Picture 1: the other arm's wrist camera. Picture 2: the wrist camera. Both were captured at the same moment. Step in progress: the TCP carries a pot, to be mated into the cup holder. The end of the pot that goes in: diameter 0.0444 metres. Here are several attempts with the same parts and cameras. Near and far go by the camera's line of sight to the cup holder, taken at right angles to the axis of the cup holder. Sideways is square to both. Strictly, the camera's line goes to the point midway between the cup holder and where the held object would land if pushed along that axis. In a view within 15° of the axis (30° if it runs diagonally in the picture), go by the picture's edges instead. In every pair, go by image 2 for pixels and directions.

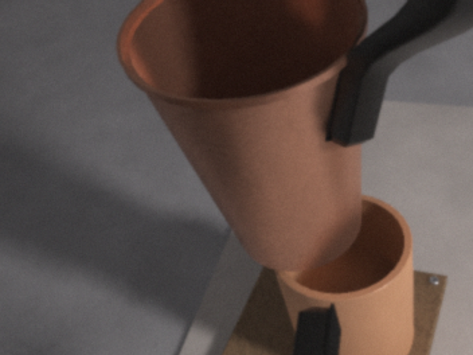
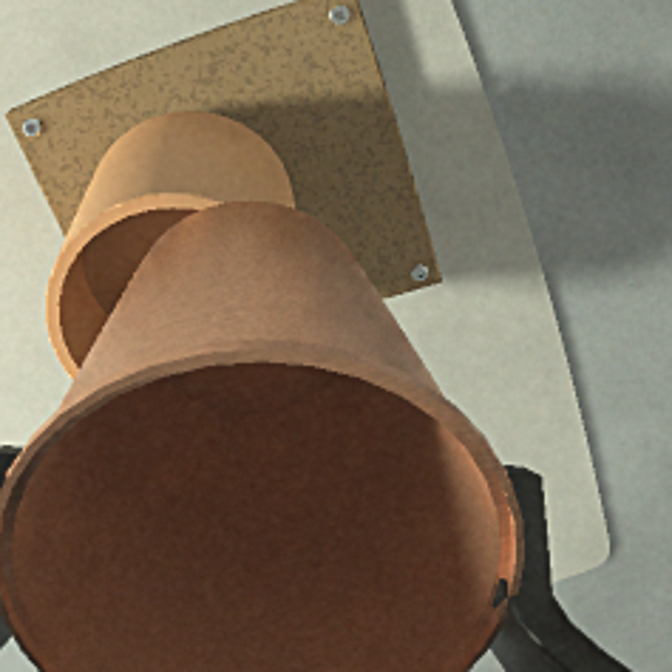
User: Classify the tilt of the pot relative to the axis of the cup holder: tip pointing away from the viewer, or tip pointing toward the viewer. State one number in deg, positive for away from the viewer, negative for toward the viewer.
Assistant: 2
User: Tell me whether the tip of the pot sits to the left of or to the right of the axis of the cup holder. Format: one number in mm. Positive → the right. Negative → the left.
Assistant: 13.8
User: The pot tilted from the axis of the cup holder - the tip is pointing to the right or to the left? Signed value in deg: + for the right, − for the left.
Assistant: 0
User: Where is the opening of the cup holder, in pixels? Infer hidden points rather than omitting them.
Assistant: (176, 319)
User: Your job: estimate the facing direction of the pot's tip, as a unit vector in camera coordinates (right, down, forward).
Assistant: [0.01, -0.58, 0.81]

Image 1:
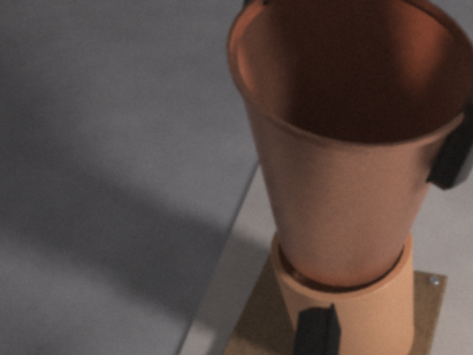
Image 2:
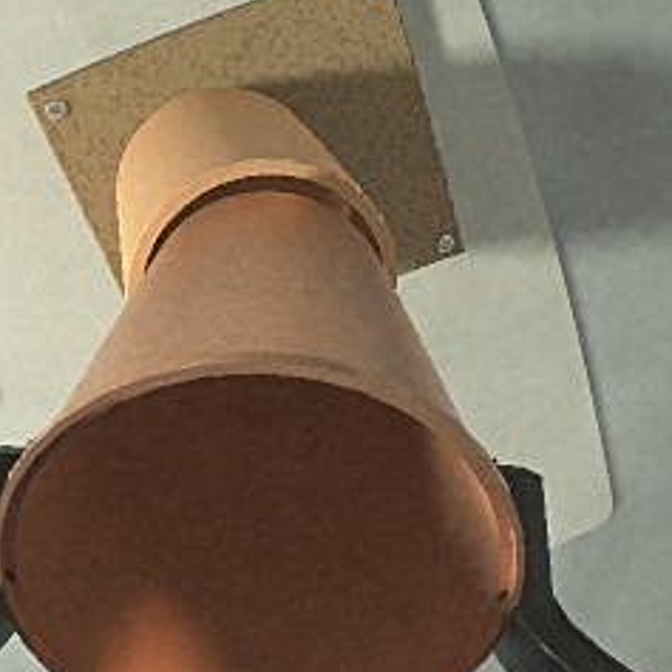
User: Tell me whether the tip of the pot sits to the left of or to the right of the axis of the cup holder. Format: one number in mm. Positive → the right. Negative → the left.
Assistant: -0.5
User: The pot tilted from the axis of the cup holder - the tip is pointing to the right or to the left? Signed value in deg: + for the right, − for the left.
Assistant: 11
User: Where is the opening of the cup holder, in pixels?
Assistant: (264, 291)
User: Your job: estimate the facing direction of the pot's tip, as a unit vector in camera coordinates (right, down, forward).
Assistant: [0.05, -0.61, 0.79]

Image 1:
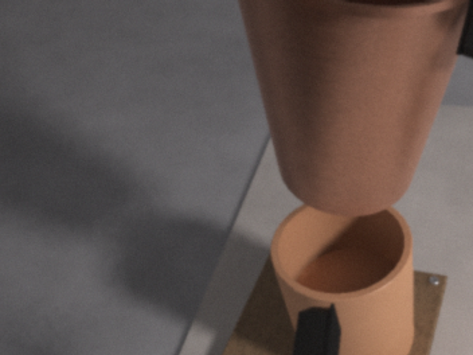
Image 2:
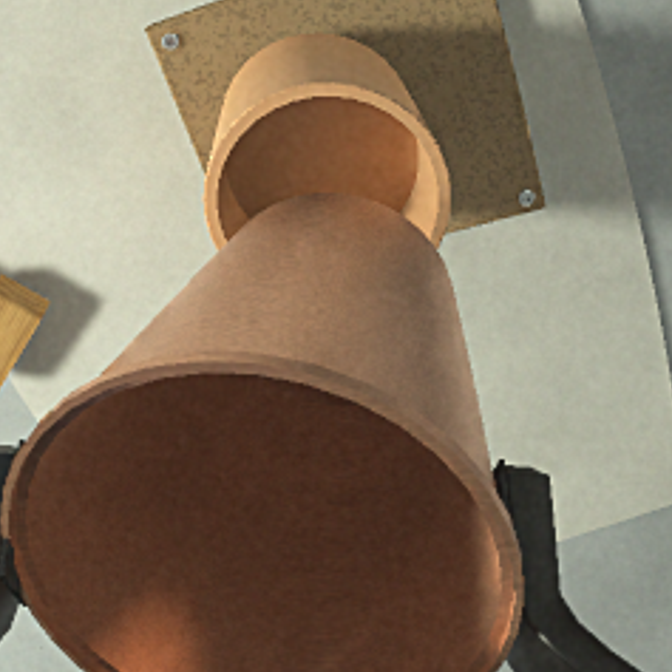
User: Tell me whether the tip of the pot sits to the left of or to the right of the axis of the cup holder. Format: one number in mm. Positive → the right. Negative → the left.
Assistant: -1.3
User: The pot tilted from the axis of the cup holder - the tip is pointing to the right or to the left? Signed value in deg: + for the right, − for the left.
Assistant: 10
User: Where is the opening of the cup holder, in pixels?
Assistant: (328, 203)
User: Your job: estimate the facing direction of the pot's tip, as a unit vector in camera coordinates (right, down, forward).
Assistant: [0.23, -0.60, 0.76]

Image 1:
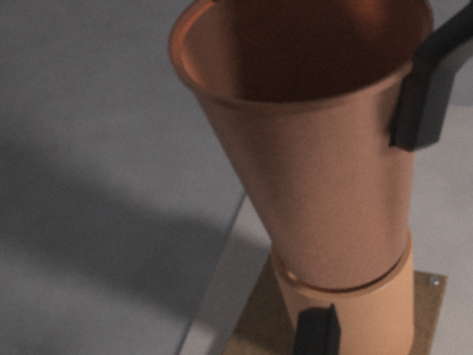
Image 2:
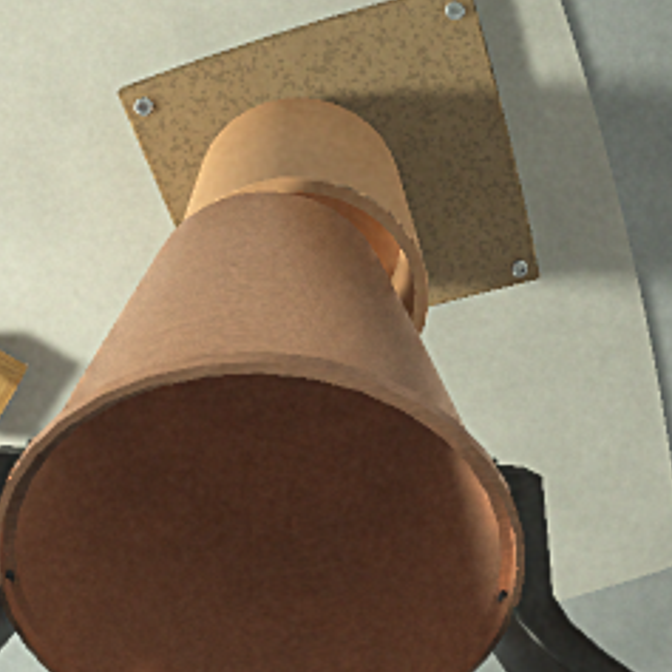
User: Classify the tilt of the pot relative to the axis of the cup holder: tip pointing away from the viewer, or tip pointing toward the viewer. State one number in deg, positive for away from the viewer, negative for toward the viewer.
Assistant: 1
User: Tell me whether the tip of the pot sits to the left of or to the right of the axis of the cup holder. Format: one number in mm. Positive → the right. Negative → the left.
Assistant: -5.6
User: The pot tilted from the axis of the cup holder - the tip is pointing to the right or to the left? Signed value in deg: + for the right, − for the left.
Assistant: -1
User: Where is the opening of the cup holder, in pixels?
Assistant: (297, 302)
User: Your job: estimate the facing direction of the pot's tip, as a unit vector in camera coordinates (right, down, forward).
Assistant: [0.05, -0.61, 0.79]

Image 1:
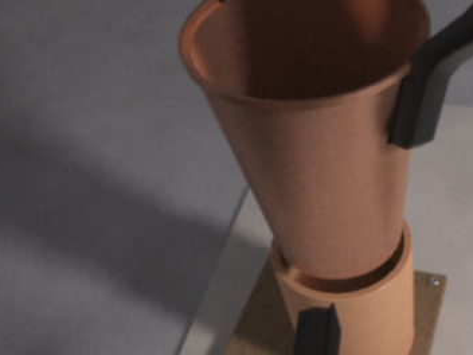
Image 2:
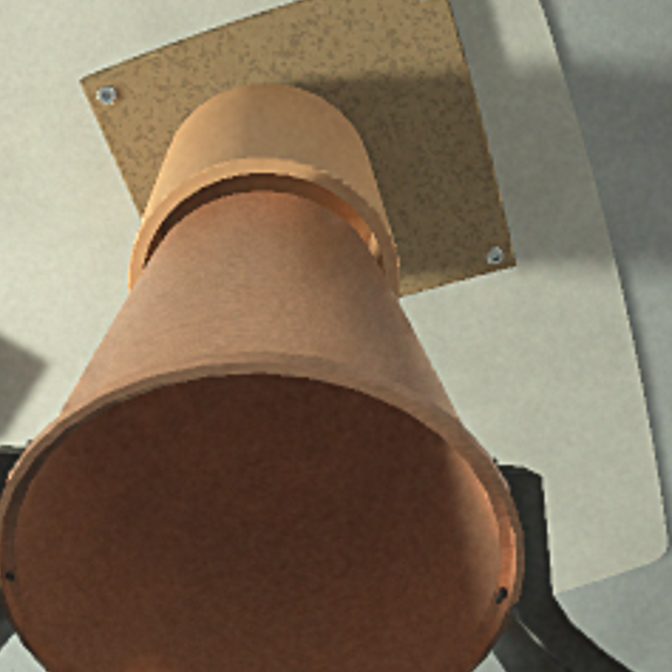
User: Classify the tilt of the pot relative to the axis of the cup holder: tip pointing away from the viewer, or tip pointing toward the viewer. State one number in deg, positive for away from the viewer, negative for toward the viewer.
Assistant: 0
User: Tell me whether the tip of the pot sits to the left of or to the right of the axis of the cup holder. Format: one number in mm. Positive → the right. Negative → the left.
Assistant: 0.0
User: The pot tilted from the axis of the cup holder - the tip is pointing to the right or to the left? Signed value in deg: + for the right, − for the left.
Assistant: 0
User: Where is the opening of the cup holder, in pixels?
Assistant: (264, 288)
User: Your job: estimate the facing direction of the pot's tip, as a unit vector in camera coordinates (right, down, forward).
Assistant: [0.04, -0.61, 0.79]
